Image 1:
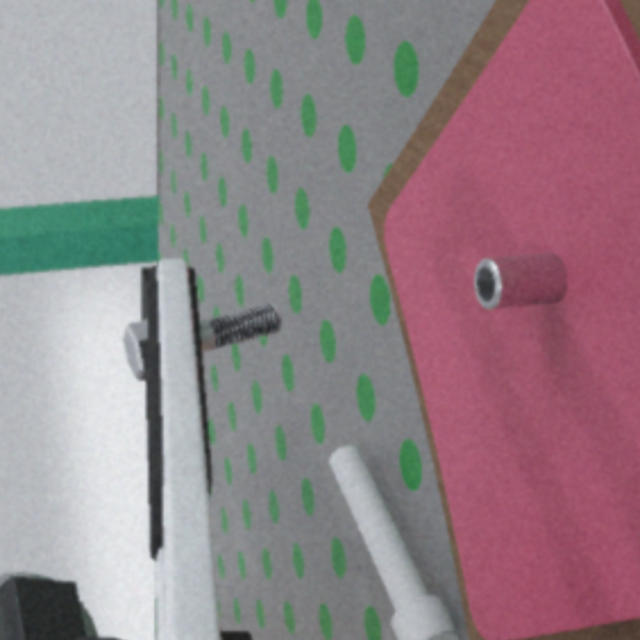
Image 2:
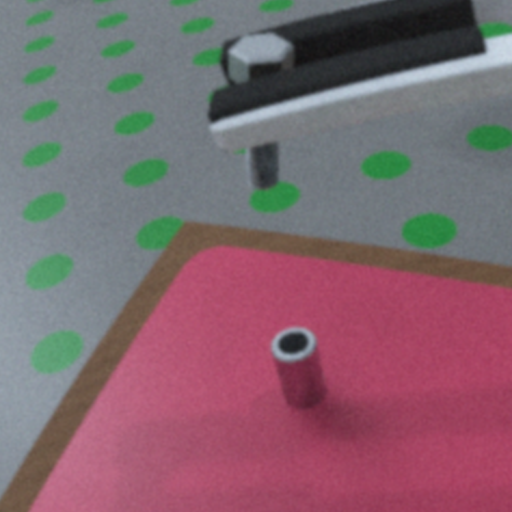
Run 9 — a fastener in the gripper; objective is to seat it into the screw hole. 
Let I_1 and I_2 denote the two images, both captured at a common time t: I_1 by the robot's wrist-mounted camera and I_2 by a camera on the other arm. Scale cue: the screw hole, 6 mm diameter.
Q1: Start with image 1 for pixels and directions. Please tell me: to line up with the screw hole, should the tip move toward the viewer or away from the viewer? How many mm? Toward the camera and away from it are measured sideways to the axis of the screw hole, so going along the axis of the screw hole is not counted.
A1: Toward, 0.4 mm
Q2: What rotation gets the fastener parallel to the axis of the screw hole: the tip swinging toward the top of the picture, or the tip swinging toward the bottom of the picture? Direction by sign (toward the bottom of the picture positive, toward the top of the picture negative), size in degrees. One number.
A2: 8
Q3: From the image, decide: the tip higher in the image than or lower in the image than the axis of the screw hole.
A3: Lower
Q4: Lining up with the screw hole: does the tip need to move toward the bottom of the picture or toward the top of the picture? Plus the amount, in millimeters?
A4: Up, 2.2 mm
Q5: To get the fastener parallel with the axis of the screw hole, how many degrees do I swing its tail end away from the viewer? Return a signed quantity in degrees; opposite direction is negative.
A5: 5
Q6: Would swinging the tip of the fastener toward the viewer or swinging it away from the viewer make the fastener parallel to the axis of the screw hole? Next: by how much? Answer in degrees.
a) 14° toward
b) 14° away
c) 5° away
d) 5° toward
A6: d
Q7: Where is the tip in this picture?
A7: (275, 318)
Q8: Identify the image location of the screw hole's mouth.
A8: (485, 284)
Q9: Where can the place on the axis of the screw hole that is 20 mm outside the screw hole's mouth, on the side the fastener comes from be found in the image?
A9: (380, 294)
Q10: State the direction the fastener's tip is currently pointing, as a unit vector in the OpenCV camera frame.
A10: [0.95, -0.23, 0.21]
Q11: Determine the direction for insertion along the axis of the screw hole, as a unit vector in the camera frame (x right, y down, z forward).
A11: [0.99, -0.09, 0.13]
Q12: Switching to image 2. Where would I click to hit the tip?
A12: (263, 181)
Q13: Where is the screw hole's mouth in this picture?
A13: (293, 342)
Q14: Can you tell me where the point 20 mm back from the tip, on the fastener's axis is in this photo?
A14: (261, 68)
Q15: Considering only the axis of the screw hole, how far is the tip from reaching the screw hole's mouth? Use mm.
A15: 38.0 mm
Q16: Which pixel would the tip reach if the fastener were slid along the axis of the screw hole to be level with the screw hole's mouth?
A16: (300, 349)
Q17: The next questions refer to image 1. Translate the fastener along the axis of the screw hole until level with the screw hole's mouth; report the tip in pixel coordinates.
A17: (485, 297)
